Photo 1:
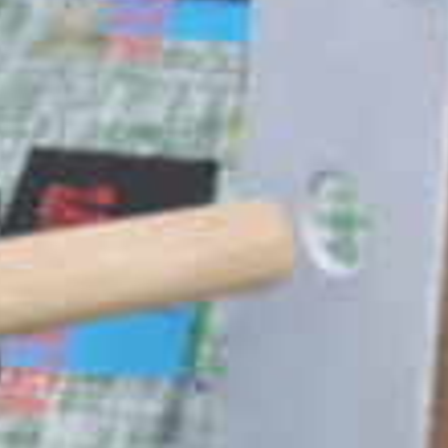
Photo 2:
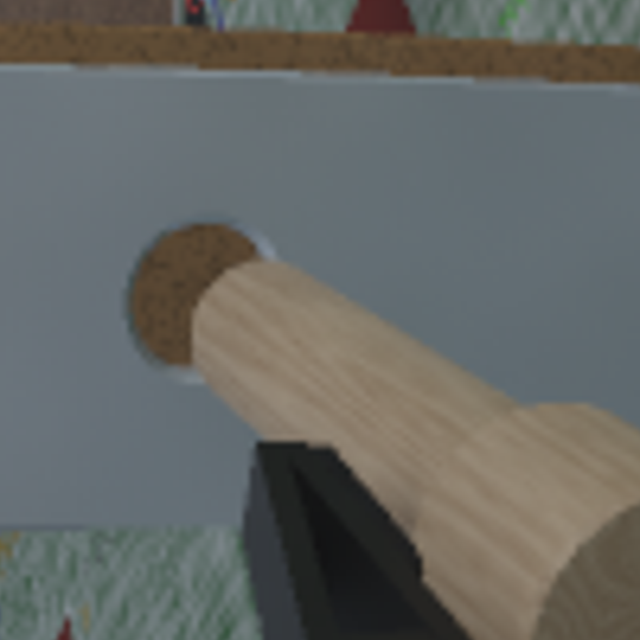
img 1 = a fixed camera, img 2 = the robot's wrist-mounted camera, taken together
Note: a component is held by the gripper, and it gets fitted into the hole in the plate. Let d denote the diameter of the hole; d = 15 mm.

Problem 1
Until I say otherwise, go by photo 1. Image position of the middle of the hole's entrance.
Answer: [334, 222]
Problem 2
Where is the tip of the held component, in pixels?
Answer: [262, 244]
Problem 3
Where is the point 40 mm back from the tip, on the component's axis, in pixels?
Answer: [61, 279]
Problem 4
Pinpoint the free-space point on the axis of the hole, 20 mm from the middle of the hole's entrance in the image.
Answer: [237, 244]
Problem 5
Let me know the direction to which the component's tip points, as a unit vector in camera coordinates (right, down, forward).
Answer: [0.68, -0.13, 0.72]
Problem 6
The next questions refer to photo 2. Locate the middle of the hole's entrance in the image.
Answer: [206, 300]
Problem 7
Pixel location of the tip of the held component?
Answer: [262, 335]
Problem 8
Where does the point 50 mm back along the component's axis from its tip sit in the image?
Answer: [444, 471]
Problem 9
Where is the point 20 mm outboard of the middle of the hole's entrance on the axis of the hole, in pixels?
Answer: [272, 349]
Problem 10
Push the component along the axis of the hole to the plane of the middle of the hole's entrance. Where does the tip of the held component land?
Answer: [214, 299]
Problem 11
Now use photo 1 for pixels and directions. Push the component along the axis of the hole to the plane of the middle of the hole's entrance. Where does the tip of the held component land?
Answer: [334, 227]
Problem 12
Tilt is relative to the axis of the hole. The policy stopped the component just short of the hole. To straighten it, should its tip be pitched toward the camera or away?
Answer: Its tip should be pitched toward the camera.
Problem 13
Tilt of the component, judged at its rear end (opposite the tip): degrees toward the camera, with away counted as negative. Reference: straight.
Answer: 3.7°
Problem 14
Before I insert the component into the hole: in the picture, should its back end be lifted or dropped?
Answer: Dropped
